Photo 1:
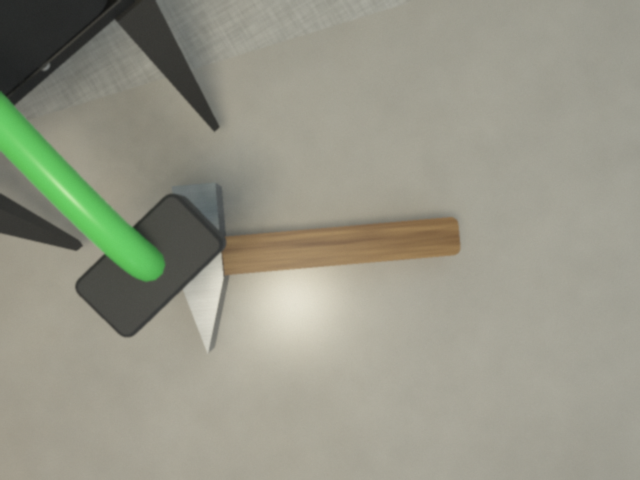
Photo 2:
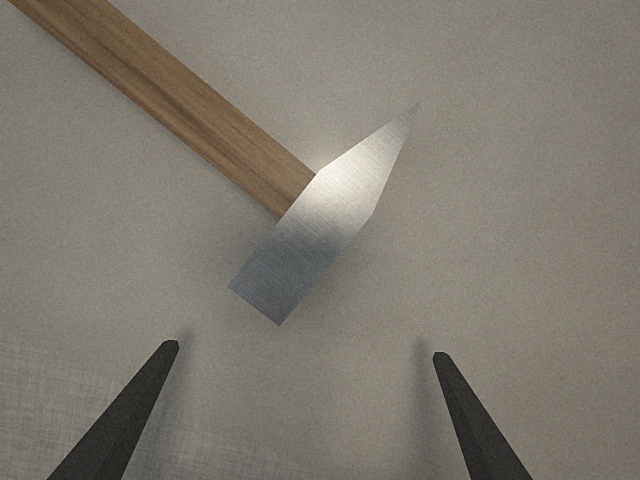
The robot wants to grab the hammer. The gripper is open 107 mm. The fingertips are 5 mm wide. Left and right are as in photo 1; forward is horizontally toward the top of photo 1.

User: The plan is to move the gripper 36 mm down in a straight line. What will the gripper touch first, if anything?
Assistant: The table
